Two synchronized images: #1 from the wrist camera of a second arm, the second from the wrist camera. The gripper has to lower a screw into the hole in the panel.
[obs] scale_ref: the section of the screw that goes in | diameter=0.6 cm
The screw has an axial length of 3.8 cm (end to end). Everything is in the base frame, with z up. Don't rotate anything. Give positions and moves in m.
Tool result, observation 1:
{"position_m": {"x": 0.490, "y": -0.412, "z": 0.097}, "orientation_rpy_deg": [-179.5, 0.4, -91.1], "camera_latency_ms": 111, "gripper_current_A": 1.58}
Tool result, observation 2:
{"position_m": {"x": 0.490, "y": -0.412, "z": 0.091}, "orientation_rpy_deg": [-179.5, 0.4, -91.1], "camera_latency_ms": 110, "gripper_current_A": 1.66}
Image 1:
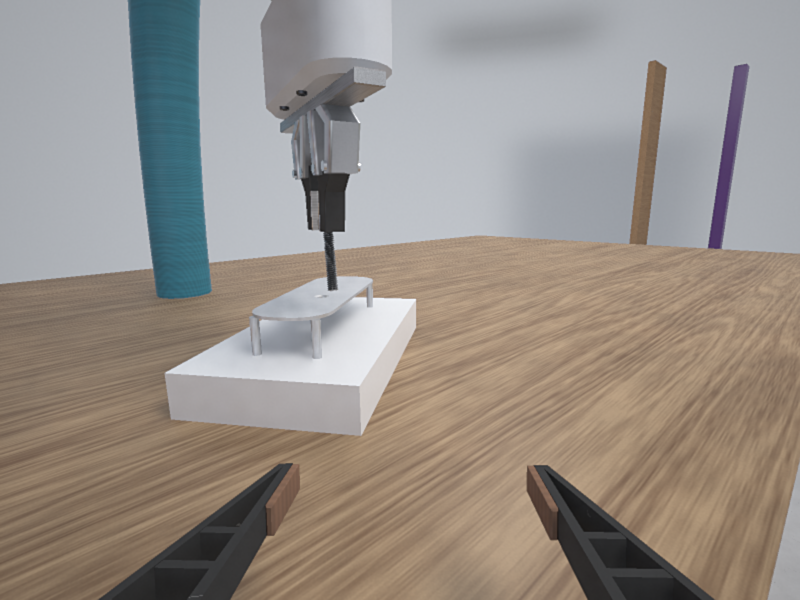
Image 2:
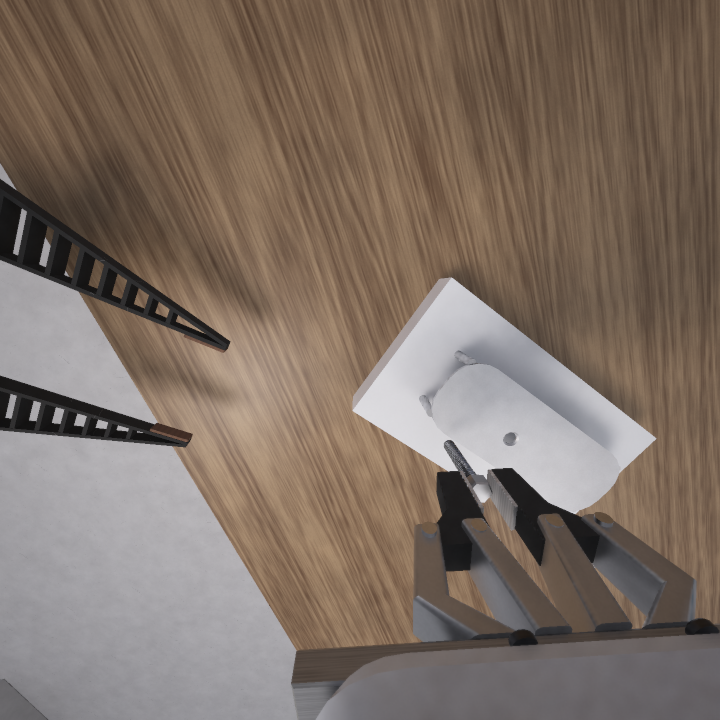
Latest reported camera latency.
110 ms

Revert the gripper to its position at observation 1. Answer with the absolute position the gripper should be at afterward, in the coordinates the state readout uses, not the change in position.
{"x": 0.490, "y": -0.412, "z": 0.097}

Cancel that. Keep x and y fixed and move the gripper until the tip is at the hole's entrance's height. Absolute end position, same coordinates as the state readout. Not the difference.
{"x": 0.490, "y": -0.412, "z": 0.080}
